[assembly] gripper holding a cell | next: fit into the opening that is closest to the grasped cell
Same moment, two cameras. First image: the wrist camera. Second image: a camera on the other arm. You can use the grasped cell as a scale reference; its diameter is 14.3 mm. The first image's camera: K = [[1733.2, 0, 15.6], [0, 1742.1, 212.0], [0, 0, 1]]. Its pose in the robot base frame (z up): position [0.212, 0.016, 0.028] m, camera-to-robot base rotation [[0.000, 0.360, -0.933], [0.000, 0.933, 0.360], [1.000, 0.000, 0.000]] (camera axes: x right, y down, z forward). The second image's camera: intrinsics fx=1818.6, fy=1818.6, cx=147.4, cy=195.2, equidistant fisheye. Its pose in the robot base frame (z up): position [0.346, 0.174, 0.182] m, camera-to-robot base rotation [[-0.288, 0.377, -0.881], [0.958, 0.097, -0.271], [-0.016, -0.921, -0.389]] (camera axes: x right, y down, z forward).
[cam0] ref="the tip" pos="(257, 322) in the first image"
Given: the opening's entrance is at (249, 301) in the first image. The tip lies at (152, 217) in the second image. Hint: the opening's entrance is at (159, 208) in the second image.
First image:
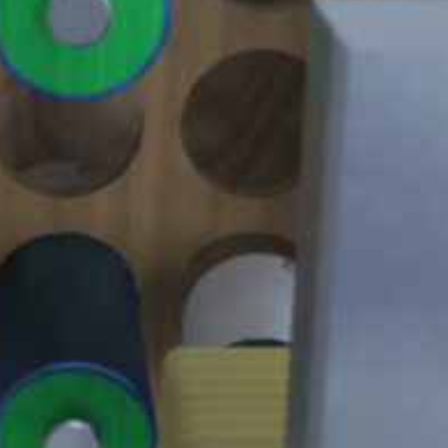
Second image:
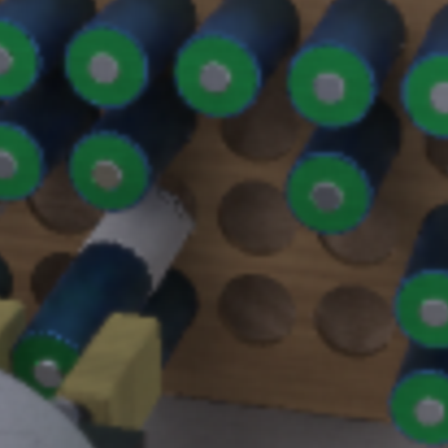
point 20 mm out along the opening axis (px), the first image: (277, 395)
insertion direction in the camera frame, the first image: [0.00, -0.36, 0.93]
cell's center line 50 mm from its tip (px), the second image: (50, 371)
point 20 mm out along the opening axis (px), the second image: (126, 253)
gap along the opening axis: 4.7 mm
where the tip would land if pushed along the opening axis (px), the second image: (159, 207)
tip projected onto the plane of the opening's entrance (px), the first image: (251, 302)

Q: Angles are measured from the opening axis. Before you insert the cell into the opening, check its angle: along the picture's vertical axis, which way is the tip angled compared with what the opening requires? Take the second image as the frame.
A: Up

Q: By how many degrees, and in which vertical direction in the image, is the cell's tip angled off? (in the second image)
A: 7° up

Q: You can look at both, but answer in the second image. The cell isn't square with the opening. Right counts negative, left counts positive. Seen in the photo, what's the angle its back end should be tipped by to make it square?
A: -2°

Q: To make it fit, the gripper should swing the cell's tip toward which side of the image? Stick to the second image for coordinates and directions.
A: Left

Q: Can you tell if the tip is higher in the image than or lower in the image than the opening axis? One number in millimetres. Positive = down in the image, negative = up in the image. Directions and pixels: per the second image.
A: -0.3
